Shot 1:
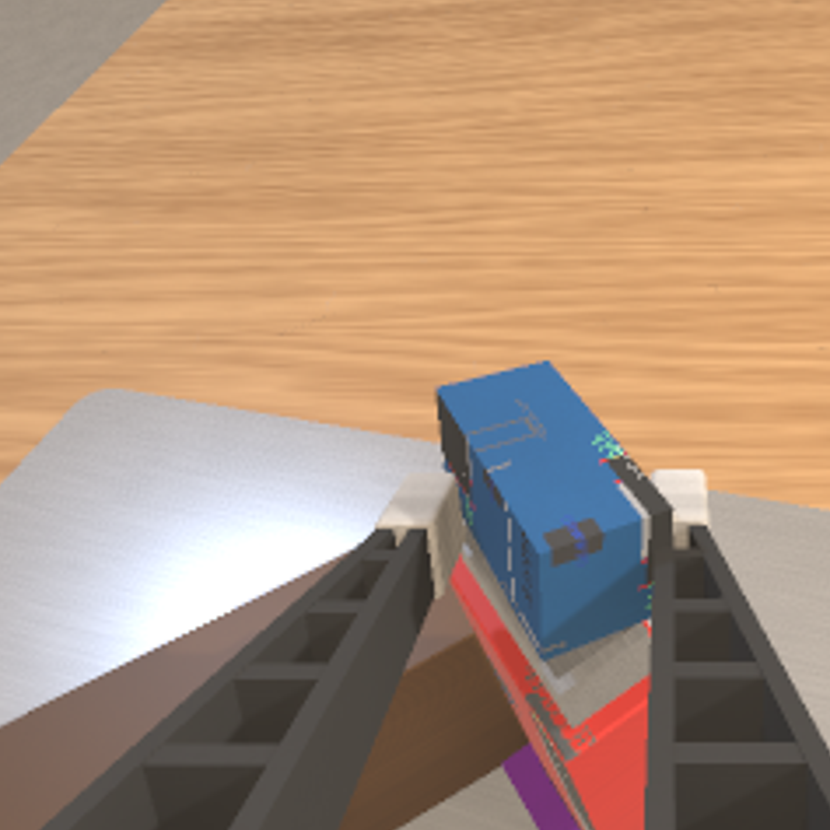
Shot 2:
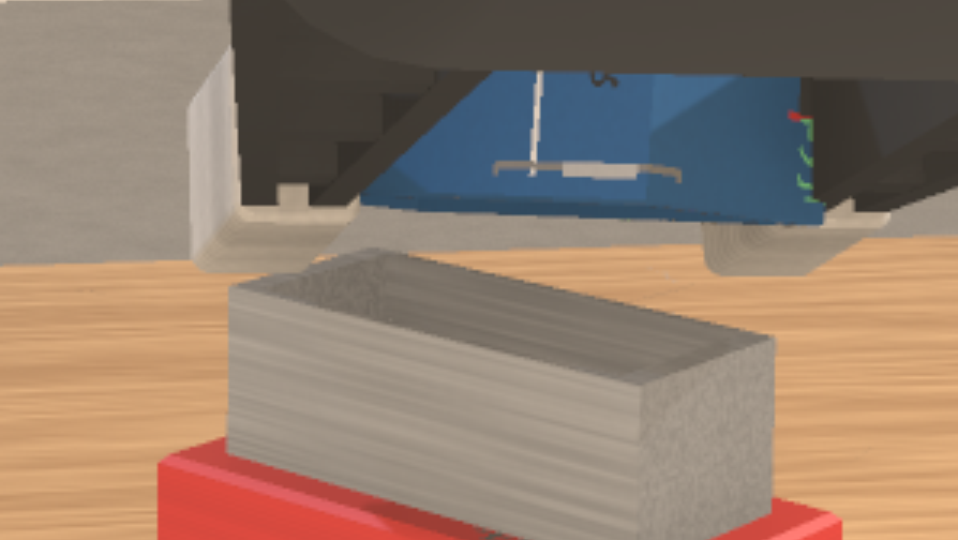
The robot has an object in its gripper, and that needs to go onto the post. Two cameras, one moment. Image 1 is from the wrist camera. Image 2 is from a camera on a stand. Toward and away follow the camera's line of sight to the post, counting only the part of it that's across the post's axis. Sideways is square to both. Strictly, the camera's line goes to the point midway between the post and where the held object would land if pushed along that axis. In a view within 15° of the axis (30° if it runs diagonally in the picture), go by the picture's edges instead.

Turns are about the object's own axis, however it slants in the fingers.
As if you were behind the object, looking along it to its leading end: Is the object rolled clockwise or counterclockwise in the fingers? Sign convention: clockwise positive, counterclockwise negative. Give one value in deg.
-30

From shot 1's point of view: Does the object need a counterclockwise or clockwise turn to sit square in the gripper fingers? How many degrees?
30 deg clockwise

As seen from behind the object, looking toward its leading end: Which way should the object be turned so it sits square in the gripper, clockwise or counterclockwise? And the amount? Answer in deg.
30 deg clockwise

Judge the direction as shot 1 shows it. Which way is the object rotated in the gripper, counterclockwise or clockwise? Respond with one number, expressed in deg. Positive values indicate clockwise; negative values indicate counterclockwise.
-30
